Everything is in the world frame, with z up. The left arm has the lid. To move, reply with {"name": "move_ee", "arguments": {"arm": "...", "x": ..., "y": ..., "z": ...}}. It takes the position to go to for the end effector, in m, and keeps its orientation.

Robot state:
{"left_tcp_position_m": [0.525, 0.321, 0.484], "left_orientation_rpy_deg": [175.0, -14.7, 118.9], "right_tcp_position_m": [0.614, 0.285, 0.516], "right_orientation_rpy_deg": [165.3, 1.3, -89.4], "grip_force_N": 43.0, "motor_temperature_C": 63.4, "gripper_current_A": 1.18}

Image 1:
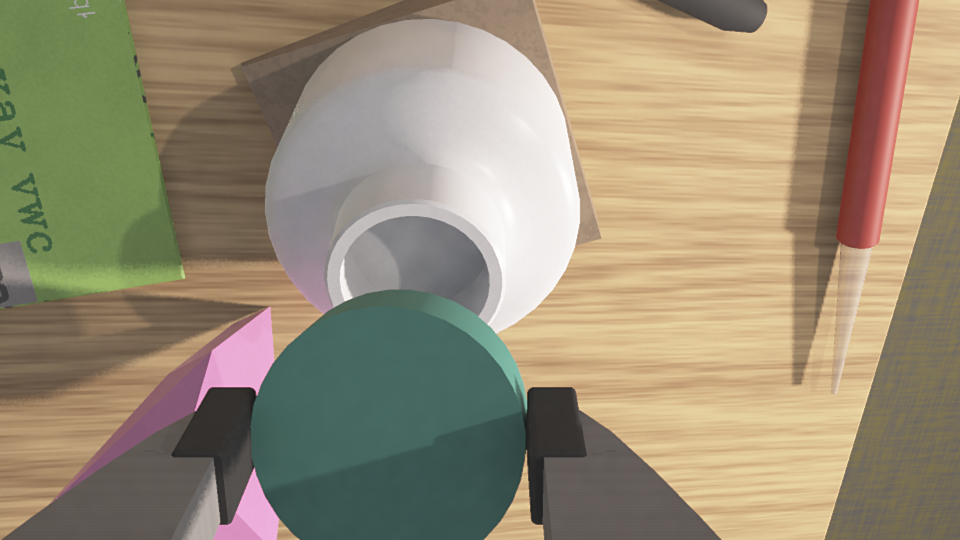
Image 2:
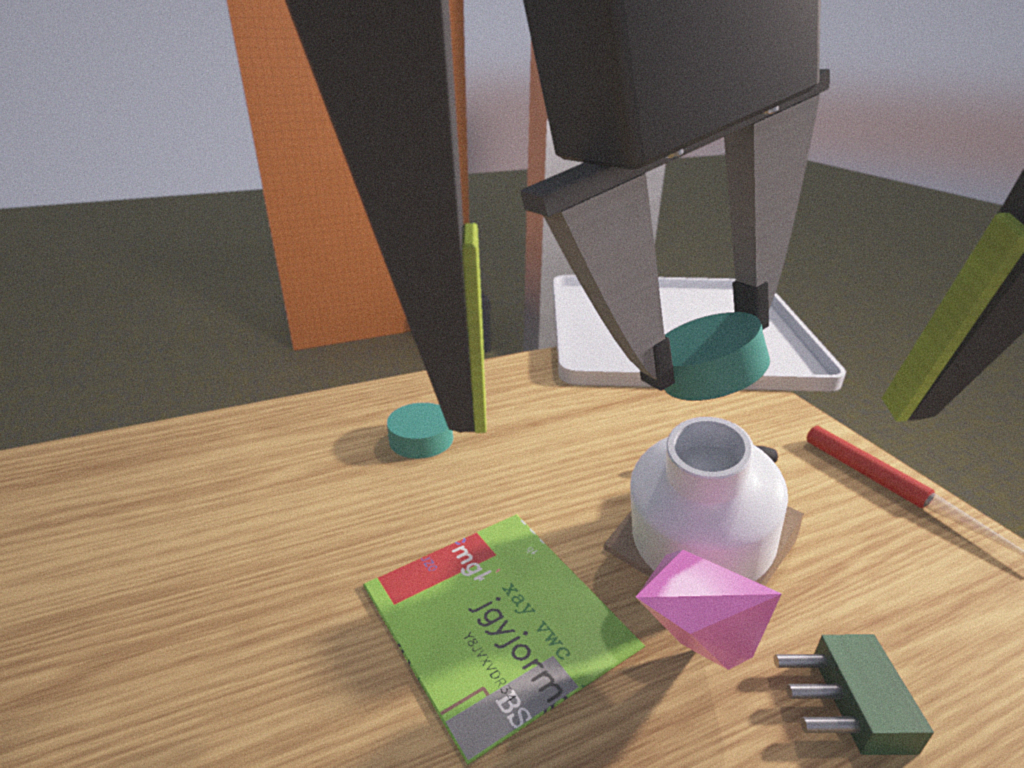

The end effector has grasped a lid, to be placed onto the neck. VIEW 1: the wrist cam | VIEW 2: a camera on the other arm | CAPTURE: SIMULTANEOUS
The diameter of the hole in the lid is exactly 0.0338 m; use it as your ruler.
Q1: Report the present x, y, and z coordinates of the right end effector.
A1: [0.614, 0.285, 0.516]
